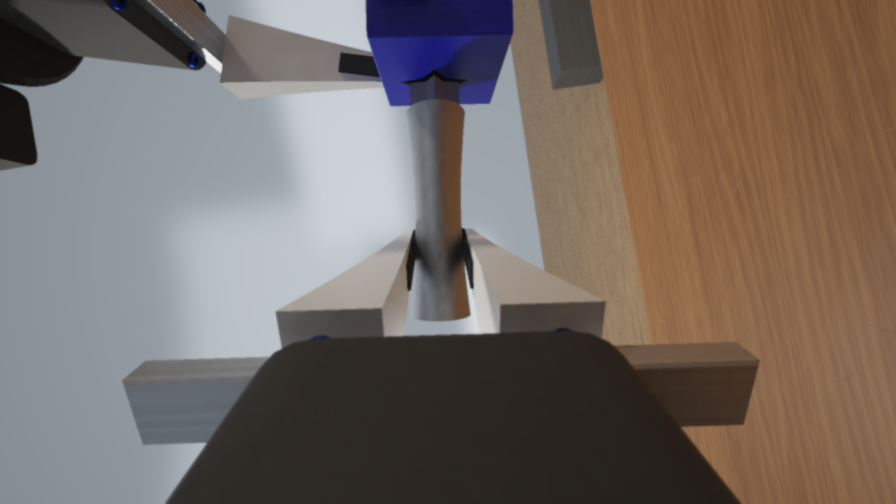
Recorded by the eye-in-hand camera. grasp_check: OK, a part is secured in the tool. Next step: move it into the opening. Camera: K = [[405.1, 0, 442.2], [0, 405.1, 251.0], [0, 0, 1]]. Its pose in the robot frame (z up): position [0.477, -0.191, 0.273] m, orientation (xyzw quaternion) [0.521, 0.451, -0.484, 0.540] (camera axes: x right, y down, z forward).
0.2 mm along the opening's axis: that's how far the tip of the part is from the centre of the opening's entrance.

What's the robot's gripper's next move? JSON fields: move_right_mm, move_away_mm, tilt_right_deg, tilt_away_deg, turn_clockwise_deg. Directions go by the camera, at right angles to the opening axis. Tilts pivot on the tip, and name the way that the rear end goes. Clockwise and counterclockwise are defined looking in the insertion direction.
{"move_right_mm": 0.0, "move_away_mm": 0.0, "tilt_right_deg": 0, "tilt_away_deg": 0, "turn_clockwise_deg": 0}
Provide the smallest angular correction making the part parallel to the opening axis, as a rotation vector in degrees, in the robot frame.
[0, 0, 0]
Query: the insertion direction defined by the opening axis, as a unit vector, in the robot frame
[-1.00, 0.00, -0.10]
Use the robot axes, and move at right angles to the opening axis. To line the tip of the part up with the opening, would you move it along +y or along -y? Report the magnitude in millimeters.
0.0 mm
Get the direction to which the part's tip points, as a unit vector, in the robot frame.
[-1.00, 0.00, -0.10]
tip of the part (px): (434, 85)
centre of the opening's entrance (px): (434, 85)
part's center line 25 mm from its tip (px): (436, 160)
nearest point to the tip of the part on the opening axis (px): (434, 85)
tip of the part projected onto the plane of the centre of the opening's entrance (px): (434, 85)
